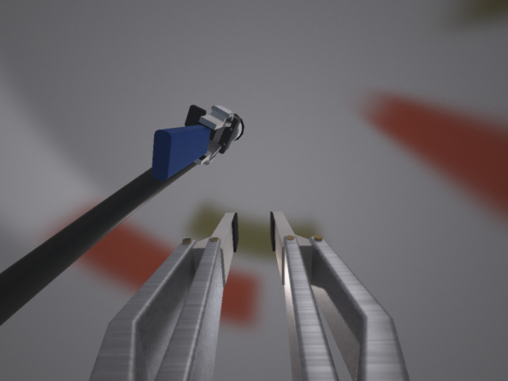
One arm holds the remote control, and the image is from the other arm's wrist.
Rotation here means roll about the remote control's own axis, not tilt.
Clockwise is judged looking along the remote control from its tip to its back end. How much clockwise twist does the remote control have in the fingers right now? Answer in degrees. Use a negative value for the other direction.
-12
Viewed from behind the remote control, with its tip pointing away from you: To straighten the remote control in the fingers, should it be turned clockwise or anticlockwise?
Anticlockwise
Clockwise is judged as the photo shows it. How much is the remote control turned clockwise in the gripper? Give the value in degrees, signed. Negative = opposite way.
-12
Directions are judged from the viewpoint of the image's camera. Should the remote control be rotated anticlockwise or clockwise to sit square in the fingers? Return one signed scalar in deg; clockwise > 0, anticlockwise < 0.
12
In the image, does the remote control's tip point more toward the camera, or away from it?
Toward
